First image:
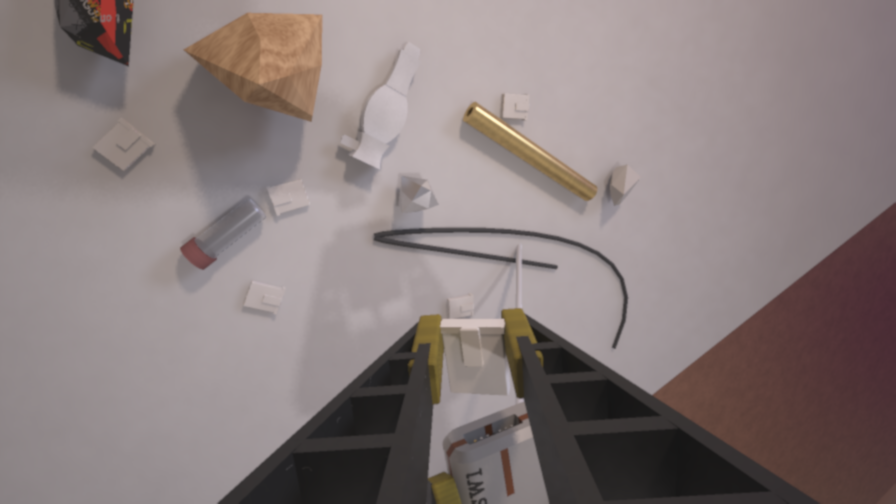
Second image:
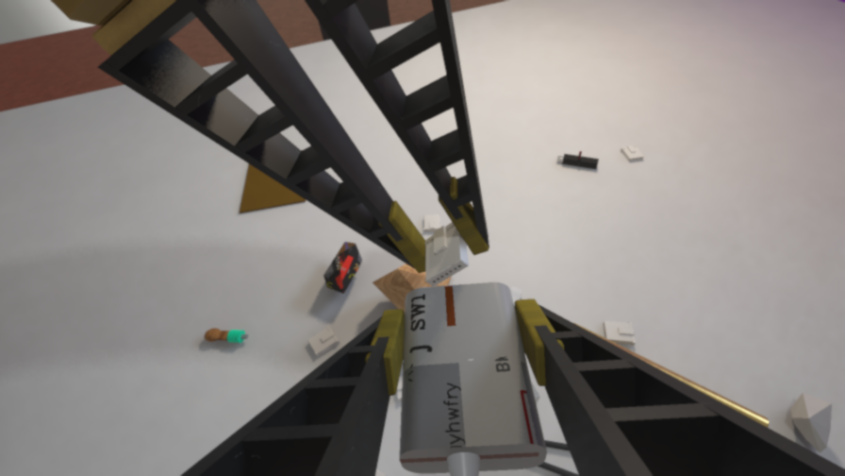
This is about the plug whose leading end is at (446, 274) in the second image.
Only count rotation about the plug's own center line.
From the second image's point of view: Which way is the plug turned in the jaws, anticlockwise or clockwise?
Anticlockwise
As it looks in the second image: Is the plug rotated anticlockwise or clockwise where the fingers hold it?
Anticlockwise
